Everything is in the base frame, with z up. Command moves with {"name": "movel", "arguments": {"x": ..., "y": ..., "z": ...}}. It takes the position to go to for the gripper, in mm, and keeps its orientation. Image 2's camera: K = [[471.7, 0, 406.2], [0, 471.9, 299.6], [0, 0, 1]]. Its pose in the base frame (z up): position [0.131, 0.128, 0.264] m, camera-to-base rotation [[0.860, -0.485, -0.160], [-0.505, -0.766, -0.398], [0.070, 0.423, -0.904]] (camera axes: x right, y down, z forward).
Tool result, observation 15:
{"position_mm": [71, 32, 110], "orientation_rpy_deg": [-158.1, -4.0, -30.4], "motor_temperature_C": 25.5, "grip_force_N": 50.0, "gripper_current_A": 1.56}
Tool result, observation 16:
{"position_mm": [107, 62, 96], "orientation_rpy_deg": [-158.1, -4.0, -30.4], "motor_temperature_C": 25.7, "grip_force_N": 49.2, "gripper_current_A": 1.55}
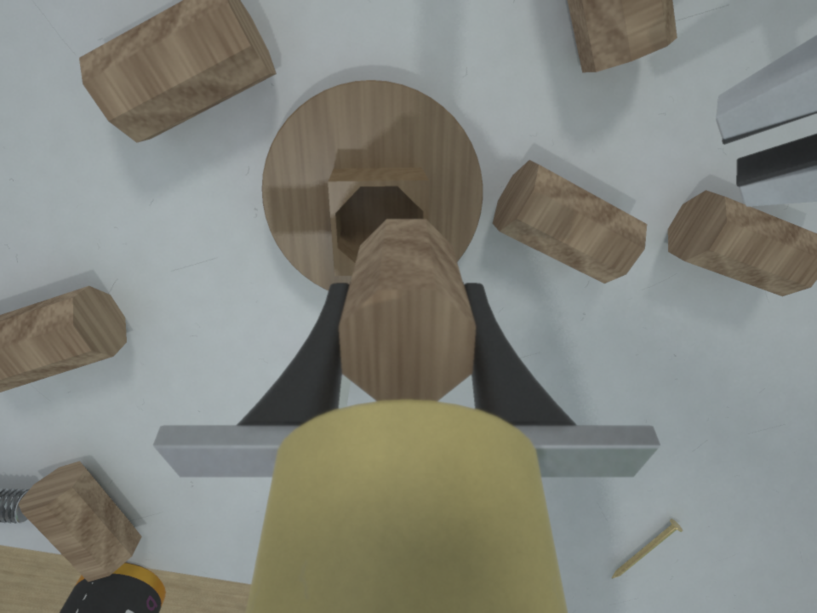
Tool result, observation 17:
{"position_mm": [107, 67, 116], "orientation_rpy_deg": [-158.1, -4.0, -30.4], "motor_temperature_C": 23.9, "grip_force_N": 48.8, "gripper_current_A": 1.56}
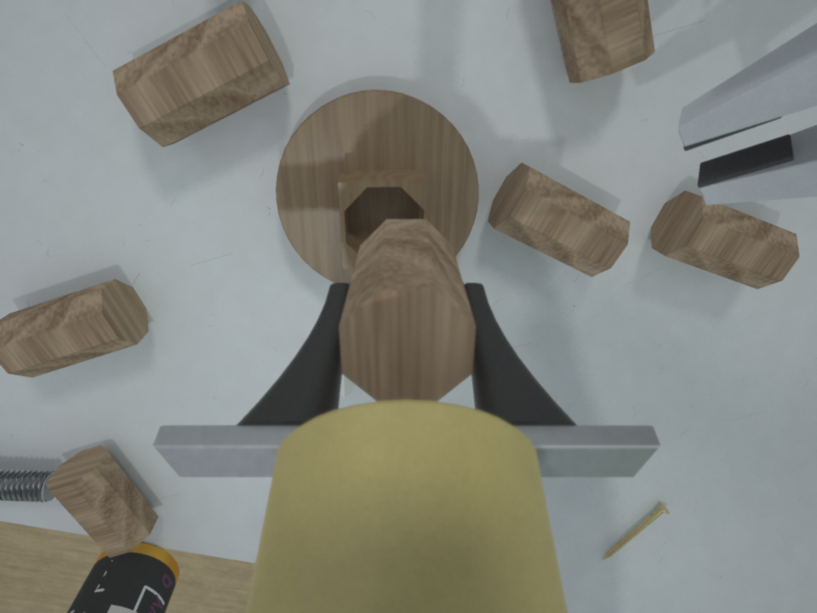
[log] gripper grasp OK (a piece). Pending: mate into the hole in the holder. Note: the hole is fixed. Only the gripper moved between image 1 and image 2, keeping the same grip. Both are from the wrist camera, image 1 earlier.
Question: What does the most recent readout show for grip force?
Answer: 48.8 N
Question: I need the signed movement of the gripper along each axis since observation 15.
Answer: [36, 35, 6]
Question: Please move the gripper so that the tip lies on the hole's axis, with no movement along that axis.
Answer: {"name": "movel", "arguments": {"x": 103, "y": 74, "z": 116}}
